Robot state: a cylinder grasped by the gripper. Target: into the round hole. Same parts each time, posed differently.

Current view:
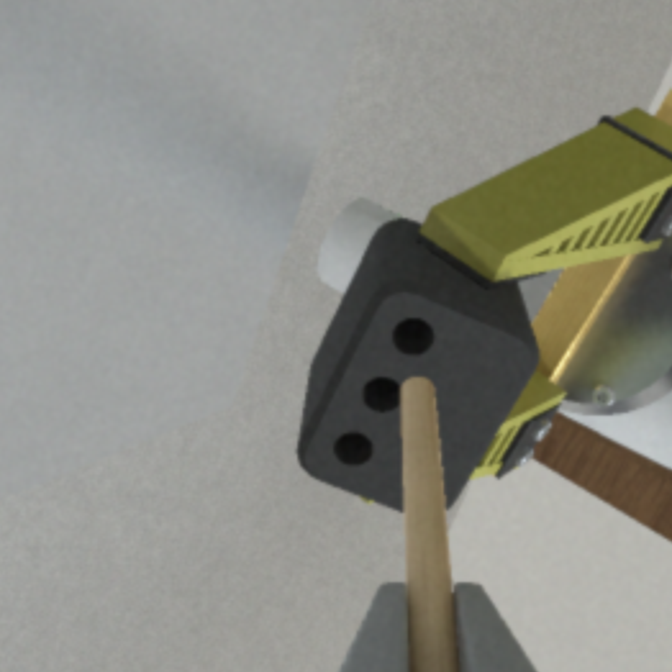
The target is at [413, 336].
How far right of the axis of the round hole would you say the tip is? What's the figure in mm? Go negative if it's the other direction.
+0.2
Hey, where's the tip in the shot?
[417, 391]
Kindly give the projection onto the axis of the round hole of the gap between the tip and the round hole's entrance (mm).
15.8 mm

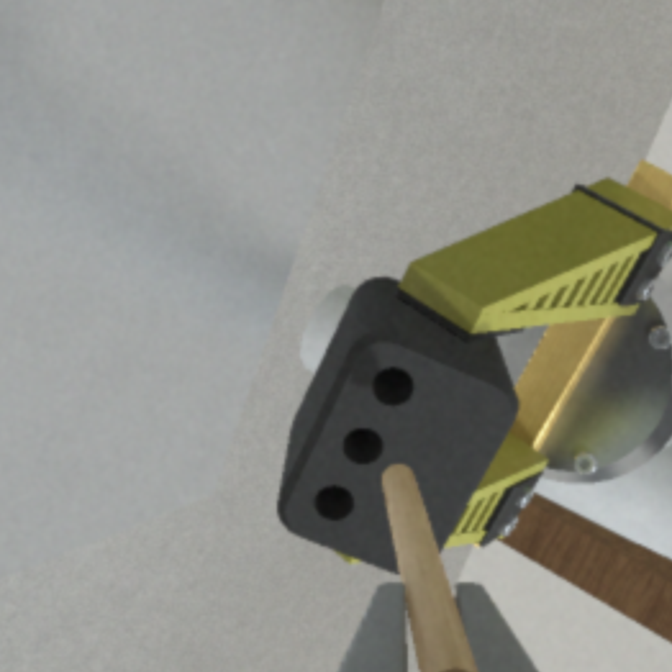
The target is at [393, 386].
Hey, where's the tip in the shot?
[398, 480]
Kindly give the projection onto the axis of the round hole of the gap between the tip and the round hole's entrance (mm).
14.7 mm

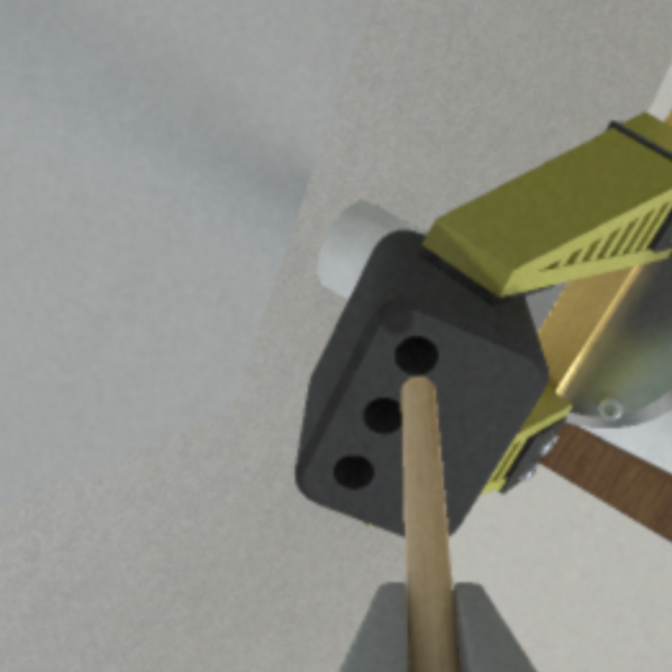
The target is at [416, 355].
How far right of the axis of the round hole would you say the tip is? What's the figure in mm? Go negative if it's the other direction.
0.0
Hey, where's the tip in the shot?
[418, 391]
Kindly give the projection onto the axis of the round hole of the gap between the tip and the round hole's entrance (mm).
9.4 mm

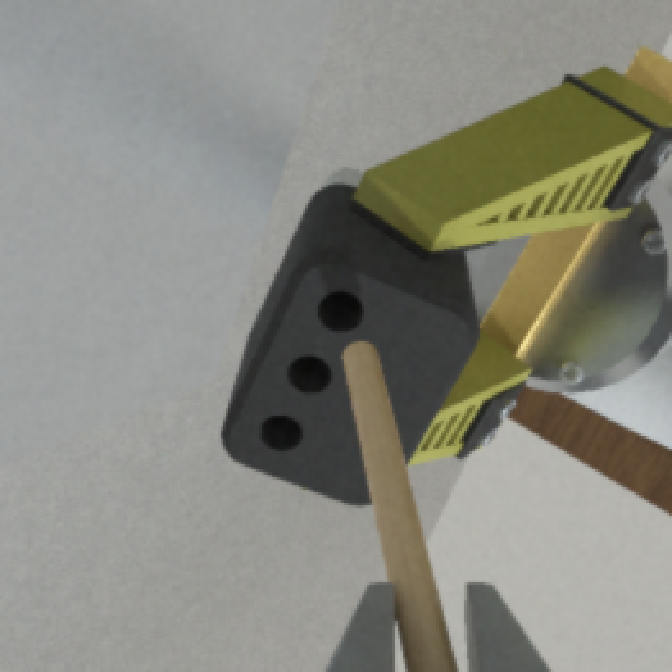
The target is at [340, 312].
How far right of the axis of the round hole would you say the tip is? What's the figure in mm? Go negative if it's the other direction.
+2.8
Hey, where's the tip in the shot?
[360, 355]
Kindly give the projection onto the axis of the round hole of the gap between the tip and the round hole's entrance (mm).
8.6 mm

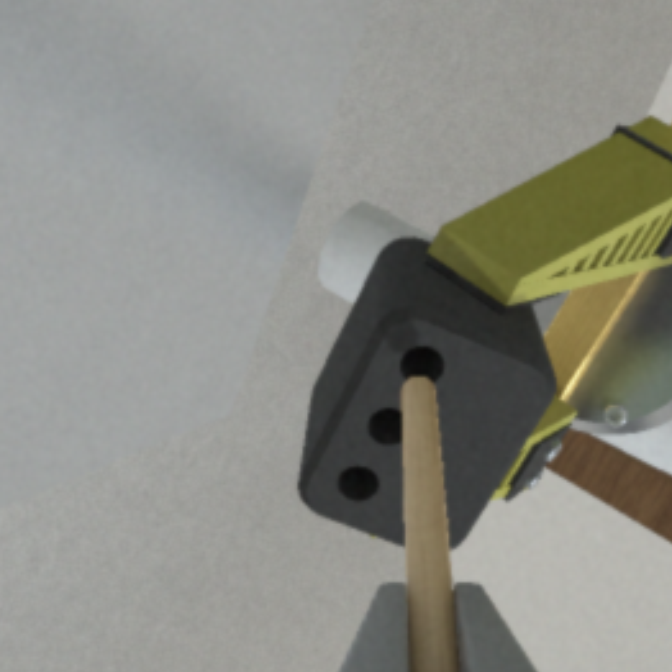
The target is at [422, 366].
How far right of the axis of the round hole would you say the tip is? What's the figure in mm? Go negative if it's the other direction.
-0.7
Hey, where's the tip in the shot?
[418, 391]
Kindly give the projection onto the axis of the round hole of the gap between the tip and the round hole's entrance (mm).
7.0 mm

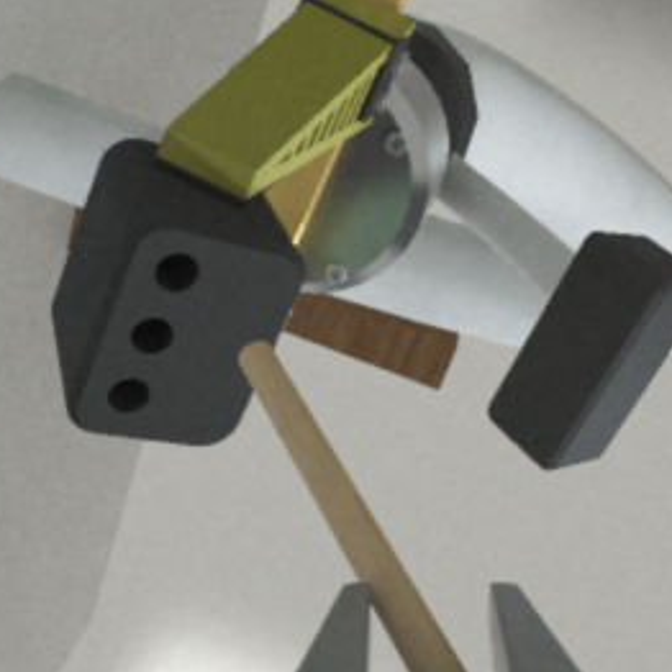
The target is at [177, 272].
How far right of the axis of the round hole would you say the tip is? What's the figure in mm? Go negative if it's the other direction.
+4.9
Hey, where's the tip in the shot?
[256, 356]
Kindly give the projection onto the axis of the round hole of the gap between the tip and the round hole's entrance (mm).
20.9 mm

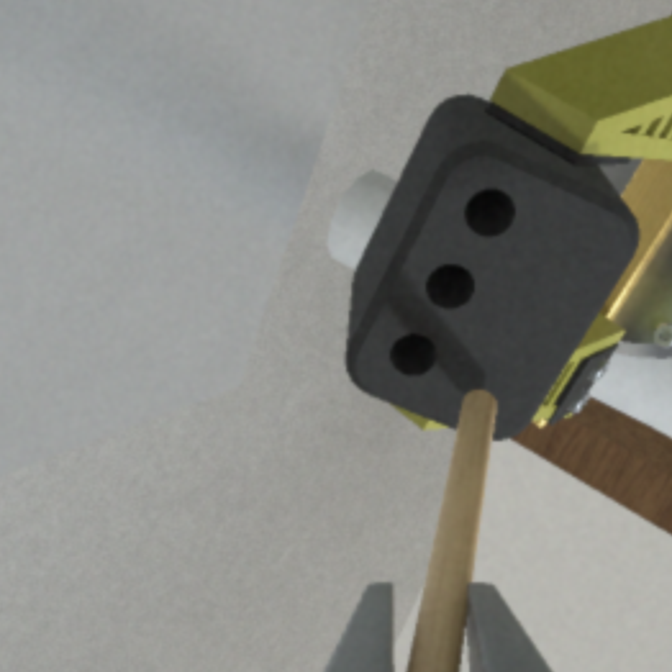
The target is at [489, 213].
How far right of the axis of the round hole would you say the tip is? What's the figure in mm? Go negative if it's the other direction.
-5.9
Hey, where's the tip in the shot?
[479, 404]
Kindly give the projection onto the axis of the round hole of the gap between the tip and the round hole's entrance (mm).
3.2 mm

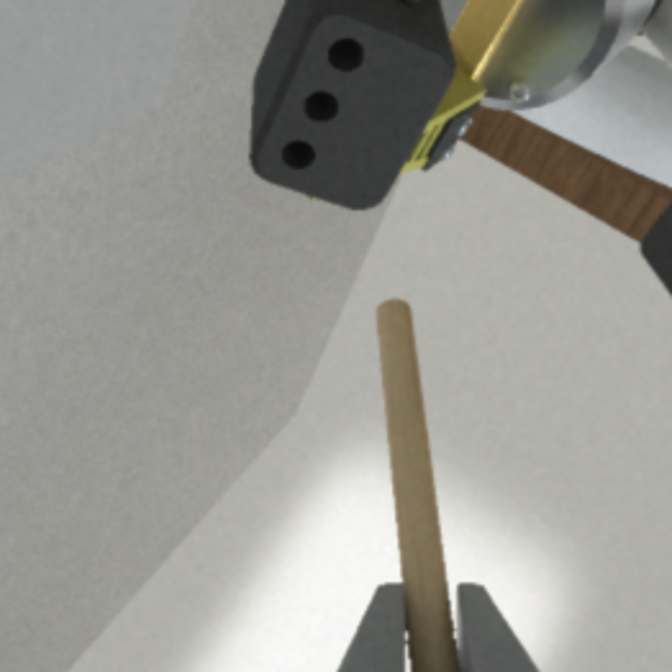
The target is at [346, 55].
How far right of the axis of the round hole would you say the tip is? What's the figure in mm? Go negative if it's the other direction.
+2.8
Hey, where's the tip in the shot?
[393, 312]
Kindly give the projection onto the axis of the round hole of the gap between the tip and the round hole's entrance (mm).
57.6 mm
